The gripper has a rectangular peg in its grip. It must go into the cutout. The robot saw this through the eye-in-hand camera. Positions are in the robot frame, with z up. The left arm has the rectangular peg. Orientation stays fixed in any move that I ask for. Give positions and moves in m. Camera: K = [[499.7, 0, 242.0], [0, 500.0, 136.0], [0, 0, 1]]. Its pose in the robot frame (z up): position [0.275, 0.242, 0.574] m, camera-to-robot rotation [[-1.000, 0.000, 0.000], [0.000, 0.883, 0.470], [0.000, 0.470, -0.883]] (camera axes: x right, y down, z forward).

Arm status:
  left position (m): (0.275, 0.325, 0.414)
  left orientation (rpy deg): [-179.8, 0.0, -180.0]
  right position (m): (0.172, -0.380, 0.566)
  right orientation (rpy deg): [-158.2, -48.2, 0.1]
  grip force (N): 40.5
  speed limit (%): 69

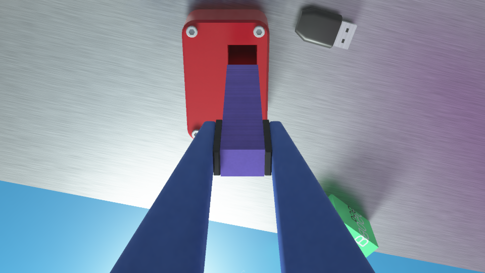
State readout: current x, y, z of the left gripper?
(0.275, 0.325, 0.414)
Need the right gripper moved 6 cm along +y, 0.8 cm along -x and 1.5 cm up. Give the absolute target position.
(0.164, -0.320, 0.581)
